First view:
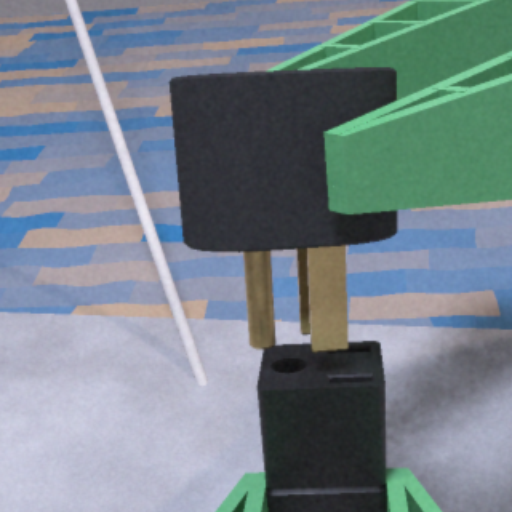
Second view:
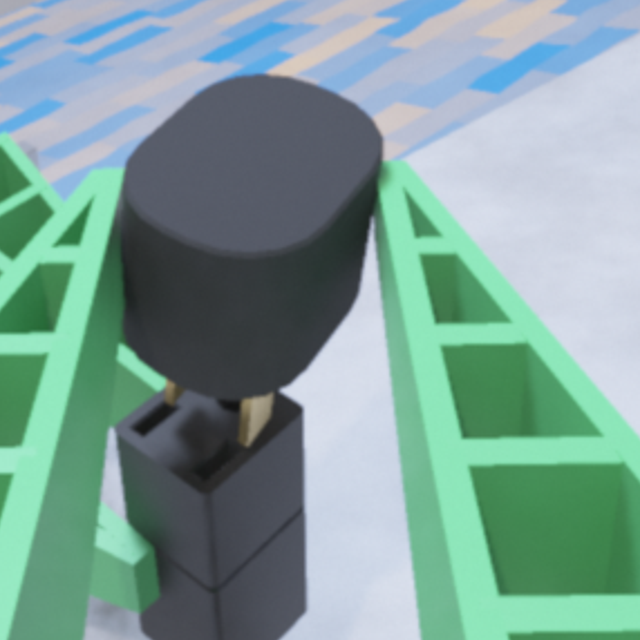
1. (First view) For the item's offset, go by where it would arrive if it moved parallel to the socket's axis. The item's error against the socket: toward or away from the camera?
Away
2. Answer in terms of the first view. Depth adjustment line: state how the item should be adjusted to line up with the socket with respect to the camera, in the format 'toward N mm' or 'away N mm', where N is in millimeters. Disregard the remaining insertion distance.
toward 1.4 mm
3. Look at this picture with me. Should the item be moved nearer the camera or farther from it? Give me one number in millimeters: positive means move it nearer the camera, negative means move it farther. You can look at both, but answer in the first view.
+1.4 mm
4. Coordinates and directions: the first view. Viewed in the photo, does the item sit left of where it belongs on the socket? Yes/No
Yes
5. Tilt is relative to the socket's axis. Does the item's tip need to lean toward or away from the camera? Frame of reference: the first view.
It needs to lean away from the camera.
